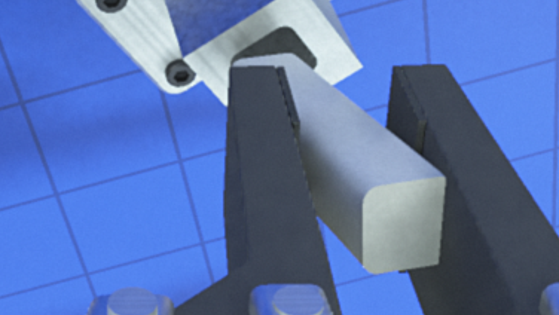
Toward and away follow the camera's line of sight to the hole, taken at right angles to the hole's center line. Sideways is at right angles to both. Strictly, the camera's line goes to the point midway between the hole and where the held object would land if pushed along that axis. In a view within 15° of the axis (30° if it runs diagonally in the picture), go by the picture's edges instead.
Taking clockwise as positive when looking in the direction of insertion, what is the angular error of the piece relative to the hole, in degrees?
35.5°
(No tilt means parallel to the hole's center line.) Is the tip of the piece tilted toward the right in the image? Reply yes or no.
no
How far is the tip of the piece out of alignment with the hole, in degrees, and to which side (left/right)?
11.4 degrees, left
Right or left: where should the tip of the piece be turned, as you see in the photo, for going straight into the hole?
right
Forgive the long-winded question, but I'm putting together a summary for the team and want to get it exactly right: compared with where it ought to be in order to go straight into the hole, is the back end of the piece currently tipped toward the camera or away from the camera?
Toward
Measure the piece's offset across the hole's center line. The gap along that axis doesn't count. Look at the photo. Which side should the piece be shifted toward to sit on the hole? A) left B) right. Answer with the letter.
B
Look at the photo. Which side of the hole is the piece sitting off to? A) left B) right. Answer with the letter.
A
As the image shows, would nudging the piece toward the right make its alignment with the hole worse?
No
